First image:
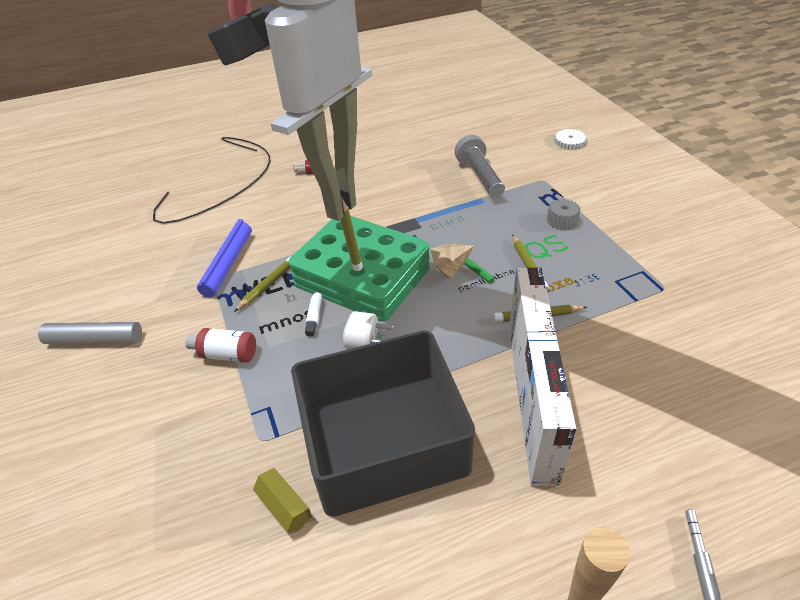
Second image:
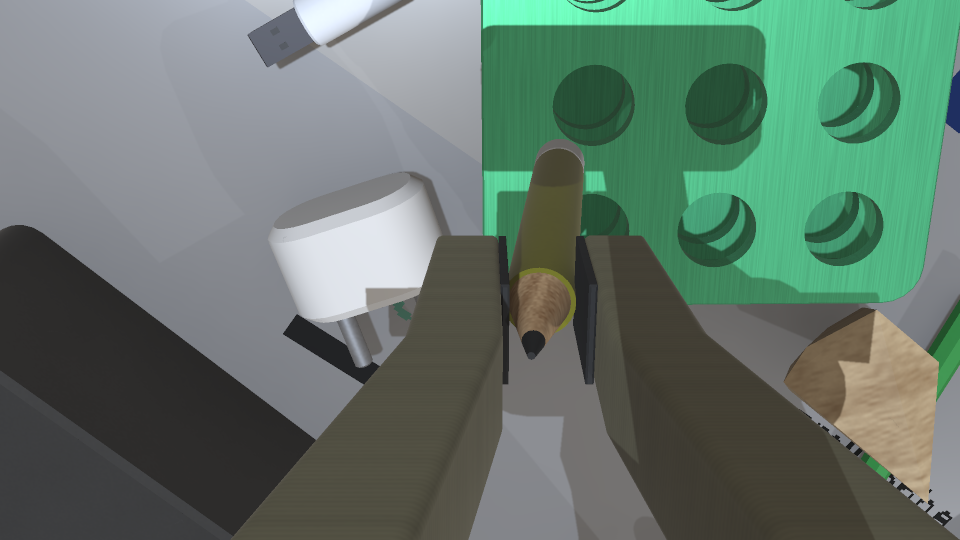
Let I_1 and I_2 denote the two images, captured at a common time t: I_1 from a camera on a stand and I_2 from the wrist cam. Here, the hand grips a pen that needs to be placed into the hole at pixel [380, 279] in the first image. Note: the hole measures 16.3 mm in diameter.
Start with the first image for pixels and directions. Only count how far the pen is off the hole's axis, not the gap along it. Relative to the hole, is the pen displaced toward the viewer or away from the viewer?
Away from the viewer
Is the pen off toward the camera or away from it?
away
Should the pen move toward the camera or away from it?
toward
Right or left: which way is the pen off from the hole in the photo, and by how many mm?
Left, 19 mm
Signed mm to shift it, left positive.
-19 mm
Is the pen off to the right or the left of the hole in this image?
The left
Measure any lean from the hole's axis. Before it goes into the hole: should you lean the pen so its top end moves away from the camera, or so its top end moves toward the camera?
away
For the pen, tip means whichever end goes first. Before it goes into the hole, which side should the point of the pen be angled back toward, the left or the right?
It should be angled back toward the left.
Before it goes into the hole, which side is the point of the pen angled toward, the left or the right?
It's angled toward the right.
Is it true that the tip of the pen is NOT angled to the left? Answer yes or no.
yes
